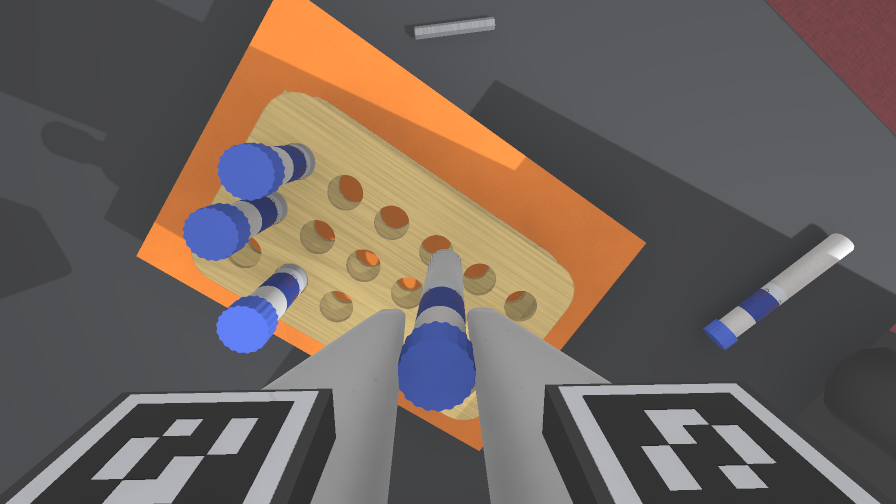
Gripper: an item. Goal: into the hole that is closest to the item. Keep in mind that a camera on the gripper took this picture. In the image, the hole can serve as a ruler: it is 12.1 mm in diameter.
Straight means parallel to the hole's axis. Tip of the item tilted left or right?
Right

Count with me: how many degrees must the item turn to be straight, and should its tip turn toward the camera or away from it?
1.9 degrees, toward the camera.

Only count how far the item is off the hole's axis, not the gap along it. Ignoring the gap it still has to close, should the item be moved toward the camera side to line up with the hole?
Yes

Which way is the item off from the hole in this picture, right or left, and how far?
Right, 2.9 mm

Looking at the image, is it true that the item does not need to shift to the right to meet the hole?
Yes
